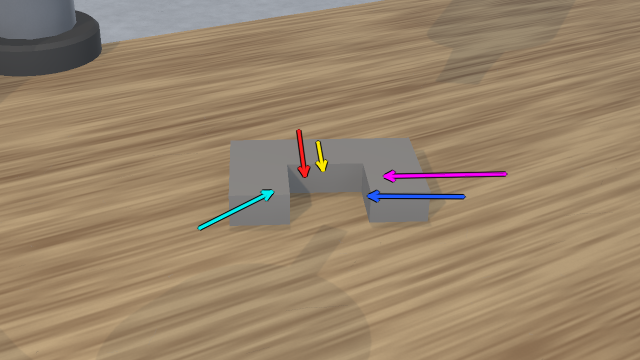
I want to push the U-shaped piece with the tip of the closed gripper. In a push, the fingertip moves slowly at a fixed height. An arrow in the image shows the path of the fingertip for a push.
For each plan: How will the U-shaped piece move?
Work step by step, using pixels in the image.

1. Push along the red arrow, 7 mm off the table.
Center of mass: [324, 175]
Path: [298, 130] to [304, 175]
Looking along the push, its line passes 10 mm right of the center of mass.
Pushing on the right turns it counterclockwise.
Answer: It slides, and turns counterclockwise by about 25° (seen from above).
